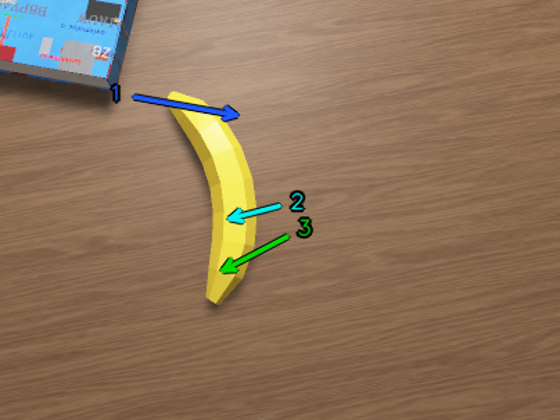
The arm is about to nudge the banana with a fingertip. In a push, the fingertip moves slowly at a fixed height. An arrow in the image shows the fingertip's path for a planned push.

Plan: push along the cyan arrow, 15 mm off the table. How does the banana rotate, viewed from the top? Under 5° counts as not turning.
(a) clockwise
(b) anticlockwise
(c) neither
a

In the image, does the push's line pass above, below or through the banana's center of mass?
Below it

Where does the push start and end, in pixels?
From [279, 206] to [230, 218]
